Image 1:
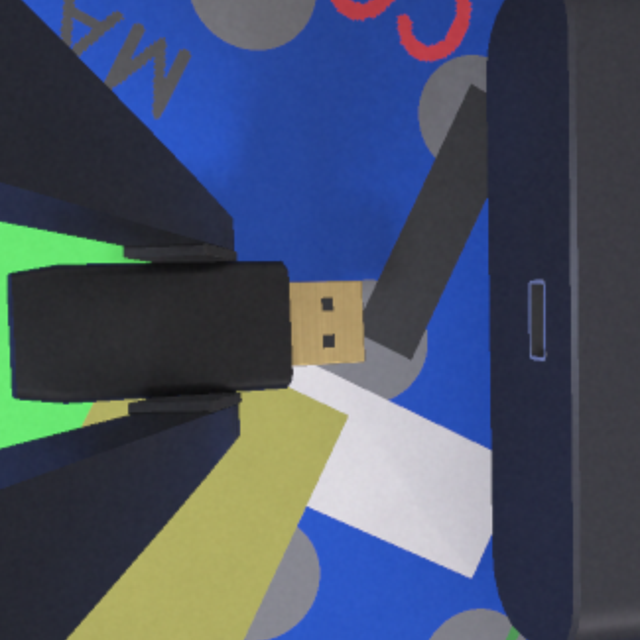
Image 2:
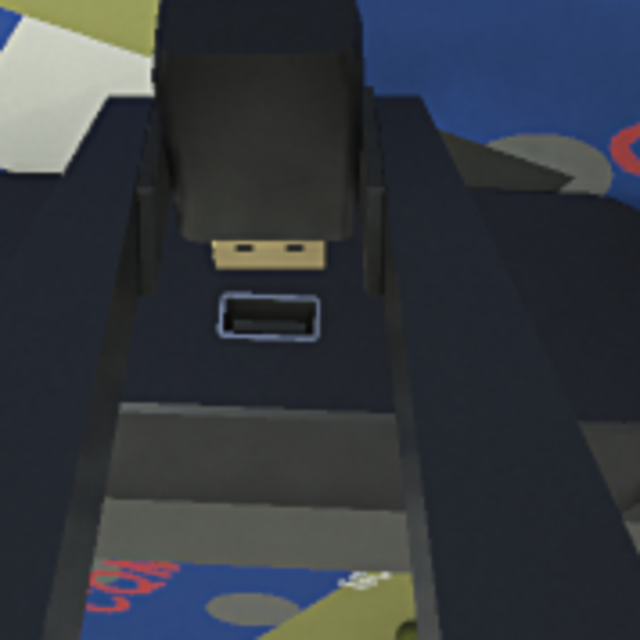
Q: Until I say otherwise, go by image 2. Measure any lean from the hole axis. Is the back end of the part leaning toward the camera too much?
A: Yes
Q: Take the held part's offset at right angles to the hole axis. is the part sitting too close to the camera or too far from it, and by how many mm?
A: too close to the camera, 8.9 mm
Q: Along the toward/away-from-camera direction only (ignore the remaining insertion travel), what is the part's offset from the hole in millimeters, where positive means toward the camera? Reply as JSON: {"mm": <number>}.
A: {"mm": 8.9}
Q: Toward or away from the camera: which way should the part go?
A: Away from the camera
